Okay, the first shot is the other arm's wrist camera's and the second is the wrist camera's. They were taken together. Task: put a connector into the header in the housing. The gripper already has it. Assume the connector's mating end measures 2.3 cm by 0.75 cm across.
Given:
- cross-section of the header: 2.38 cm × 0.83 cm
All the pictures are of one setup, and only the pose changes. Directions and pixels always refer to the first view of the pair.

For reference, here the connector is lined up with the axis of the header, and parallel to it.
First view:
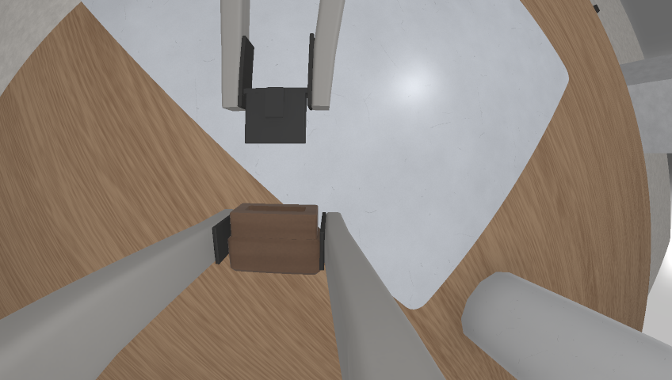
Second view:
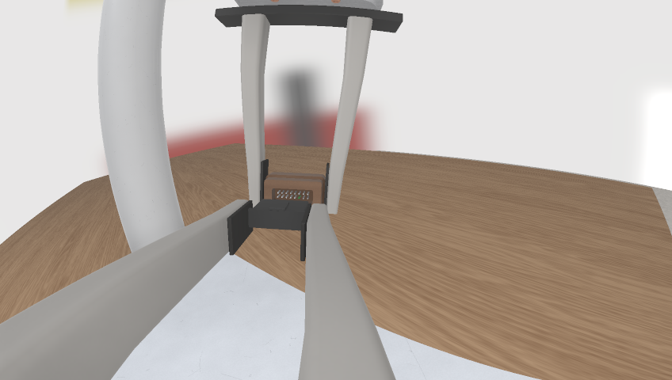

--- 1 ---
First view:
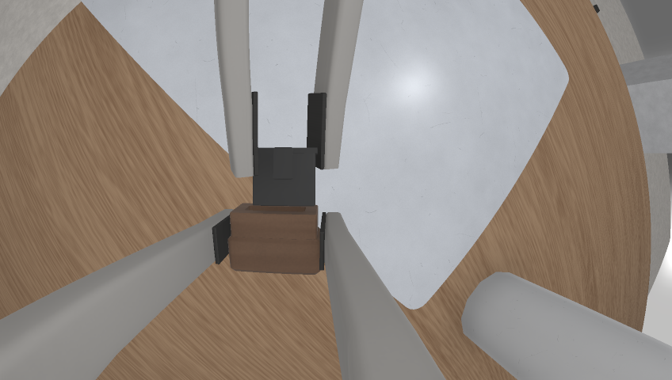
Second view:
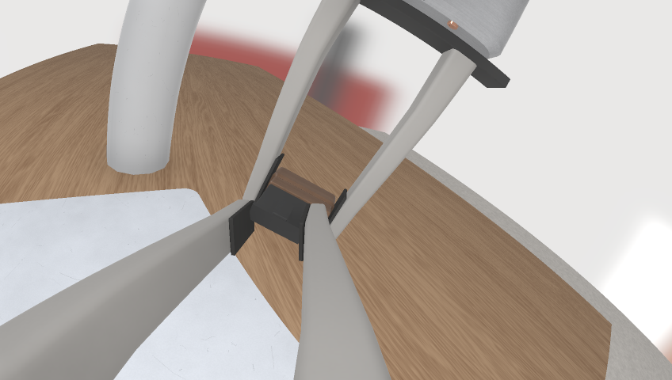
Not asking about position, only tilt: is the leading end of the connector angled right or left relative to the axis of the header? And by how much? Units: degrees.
left, 1°

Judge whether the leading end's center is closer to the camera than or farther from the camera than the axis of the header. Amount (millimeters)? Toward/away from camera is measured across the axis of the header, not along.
closer, 6 mm

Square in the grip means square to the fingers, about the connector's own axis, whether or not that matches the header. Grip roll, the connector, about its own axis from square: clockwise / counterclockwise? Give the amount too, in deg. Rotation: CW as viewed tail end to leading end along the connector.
clockwise, 25°
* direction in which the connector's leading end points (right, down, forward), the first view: [-0.01, 1.00, 0.01]

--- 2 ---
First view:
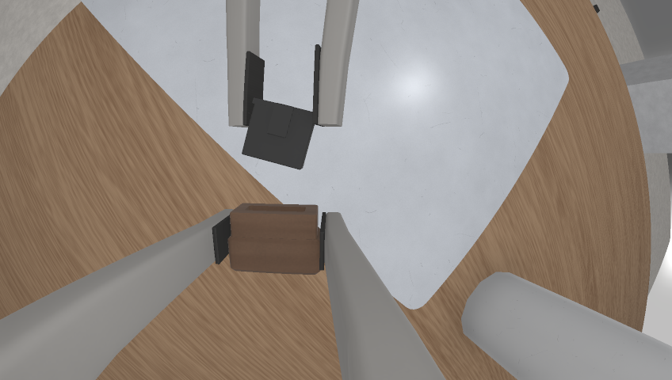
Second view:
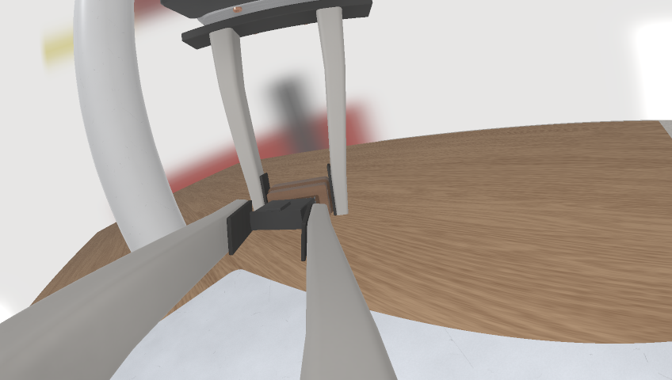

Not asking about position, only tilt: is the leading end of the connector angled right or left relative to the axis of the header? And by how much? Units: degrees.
left, 14°

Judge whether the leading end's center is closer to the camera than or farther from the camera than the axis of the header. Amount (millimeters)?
closer, 4 mm

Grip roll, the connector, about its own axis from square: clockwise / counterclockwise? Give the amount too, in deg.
counterclockwise, 10°
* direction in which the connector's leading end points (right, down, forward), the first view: [-0.27, 0.95, 0.14]

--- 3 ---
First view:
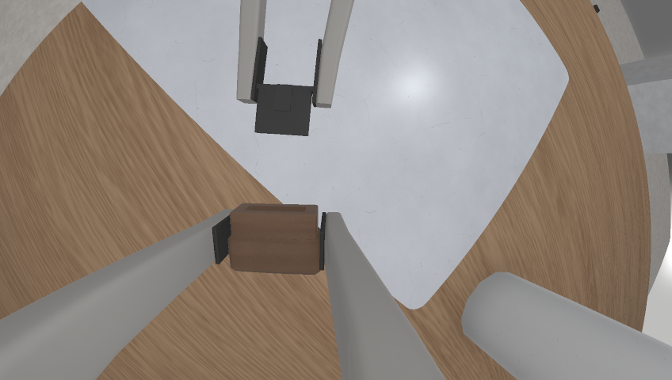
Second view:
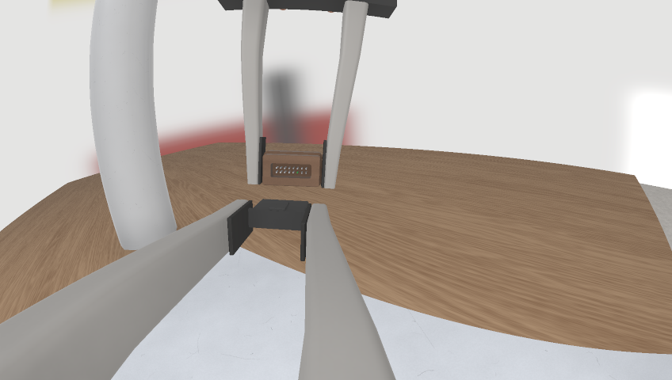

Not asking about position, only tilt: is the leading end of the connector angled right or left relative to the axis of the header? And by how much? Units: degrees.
left, 4°

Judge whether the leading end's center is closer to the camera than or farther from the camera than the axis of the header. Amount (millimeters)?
farther, 14 mm

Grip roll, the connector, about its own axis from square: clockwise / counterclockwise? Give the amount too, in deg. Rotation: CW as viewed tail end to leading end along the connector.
0°
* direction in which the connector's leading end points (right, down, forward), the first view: [-0.09, 0.98, 0.16]

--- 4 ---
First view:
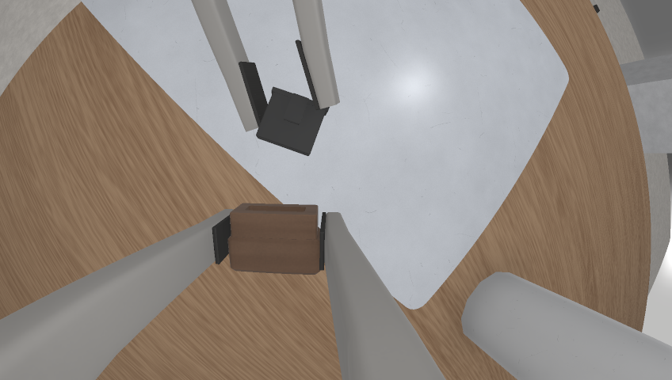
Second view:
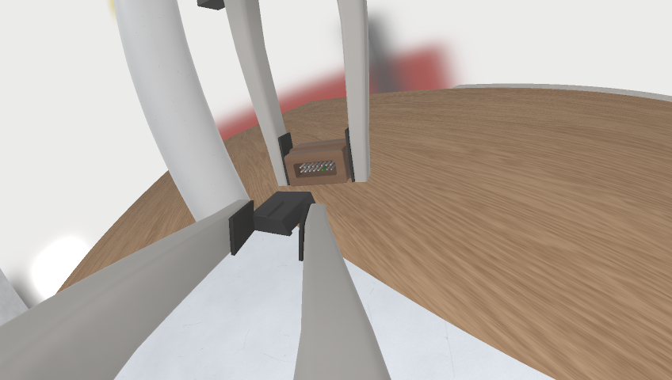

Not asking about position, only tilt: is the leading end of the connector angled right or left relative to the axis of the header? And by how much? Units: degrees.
left, 20°

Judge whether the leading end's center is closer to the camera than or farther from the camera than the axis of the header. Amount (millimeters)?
farther, 5 mm

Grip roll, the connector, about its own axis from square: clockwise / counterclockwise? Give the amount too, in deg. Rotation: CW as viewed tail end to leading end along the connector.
counterclockwise, 26°
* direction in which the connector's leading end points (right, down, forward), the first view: [-0.33, 0.94, -0.03]
